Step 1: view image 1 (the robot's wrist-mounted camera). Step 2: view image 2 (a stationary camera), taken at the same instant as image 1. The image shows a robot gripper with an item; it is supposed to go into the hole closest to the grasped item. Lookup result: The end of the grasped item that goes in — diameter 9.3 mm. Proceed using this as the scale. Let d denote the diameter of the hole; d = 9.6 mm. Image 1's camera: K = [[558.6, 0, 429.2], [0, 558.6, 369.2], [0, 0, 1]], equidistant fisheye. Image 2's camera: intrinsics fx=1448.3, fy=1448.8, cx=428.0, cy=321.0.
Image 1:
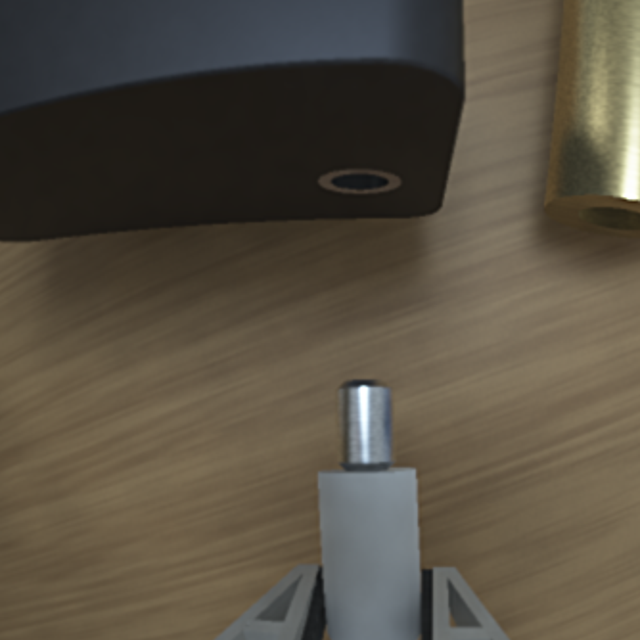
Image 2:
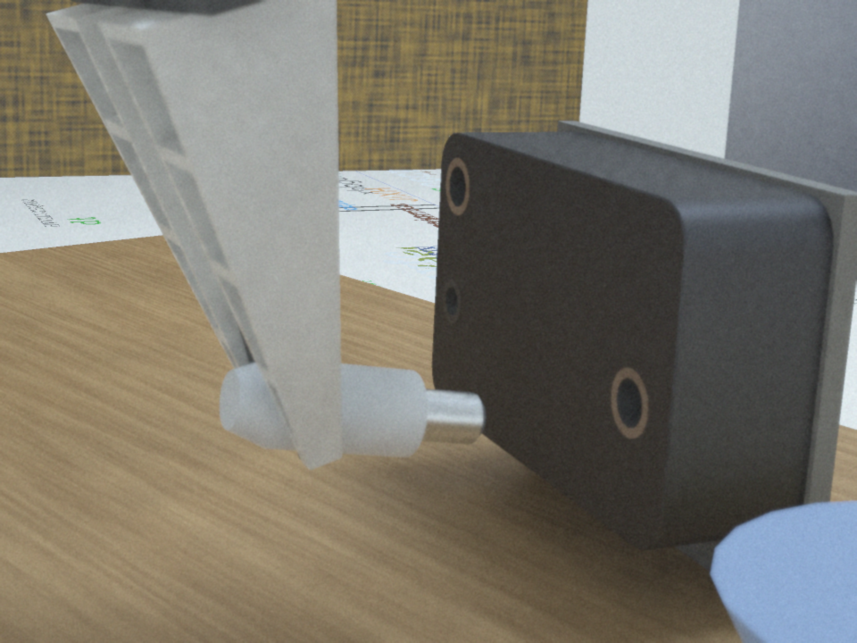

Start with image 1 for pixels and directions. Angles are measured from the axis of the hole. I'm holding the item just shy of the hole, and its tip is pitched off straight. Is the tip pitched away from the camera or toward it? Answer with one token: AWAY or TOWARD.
AWAY

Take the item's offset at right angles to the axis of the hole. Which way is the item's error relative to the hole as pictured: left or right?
Right

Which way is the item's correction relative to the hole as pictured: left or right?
Left

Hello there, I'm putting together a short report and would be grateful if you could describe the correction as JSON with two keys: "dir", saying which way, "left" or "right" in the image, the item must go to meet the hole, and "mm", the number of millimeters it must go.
{"dir": "left", "mm": 0.9}
